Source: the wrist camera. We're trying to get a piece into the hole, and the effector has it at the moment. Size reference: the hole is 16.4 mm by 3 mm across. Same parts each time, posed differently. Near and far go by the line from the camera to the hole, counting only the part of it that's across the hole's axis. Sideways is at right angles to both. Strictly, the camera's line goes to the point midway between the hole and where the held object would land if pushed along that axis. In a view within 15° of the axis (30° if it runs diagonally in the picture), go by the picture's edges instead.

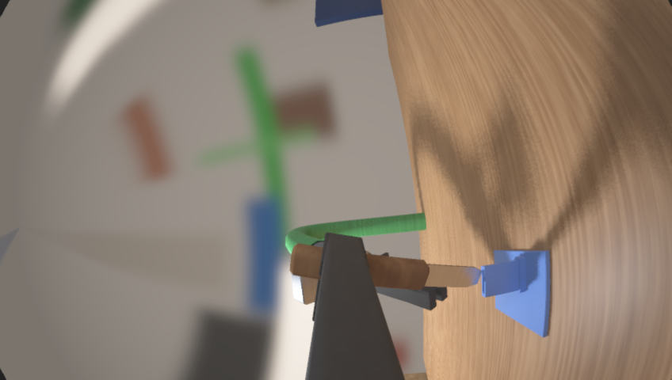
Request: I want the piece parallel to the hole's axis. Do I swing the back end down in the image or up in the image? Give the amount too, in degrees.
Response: Down, 7.9 degrees
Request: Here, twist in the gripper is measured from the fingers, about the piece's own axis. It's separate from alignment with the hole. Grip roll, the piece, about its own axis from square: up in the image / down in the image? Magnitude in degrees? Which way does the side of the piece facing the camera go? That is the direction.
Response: 0.0 degrees
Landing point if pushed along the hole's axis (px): [483, 276]
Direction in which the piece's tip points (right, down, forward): [0.99, 0.16, 0.03]
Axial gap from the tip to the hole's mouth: 3 mm

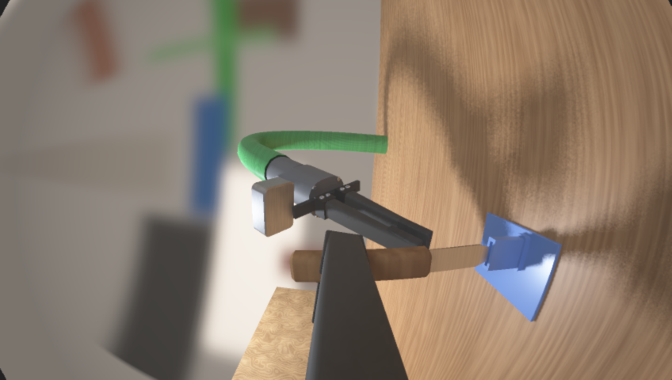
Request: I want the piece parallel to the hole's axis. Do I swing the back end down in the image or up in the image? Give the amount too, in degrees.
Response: Up, 4.9 degrees
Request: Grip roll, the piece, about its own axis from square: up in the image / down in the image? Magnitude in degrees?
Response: Down, 0.1 degrees
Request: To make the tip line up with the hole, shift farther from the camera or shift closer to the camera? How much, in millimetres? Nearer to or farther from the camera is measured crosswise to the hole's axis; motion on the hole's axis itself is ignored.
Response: 0 mm
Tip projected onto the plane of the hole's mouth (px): [488, 253]
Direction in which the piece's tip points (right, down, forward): [1.00, -0.02, -0.02]
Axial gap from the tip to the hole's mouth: 1 mm
